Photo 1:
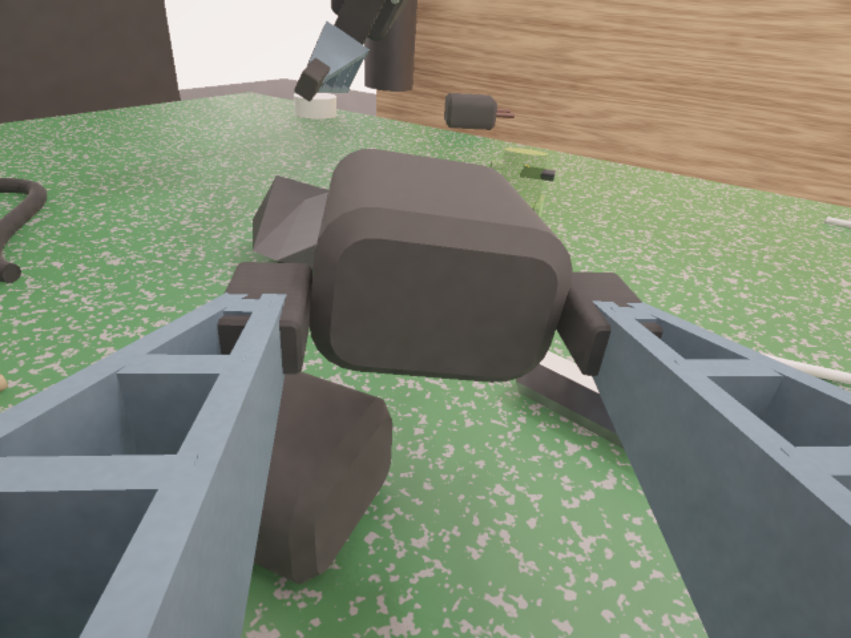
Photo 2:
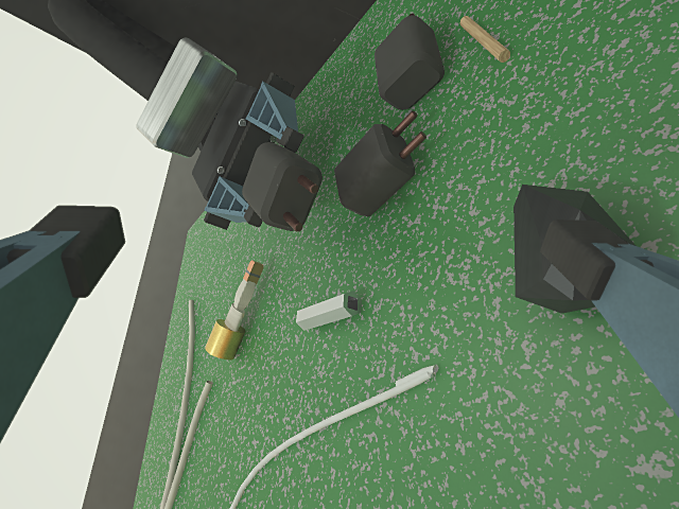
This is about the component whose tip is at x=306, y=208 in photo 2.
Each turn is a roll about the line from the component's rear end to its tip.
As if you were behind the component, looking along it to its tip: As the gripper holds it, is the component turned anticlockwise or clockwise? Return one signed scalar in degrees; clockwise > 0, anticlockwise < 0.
5
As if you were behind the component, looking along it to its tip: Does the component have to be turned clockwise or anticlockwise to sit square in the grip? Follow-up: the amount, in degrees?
5° anticlockwise
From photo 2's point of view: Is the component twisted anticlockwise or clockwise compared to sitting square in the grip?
Anticlockwise
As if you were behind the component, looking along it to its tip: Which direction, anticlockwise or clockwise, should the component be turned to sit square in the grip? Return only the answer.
Anticlockwise
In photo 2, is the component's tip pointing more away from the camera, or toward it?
Toward
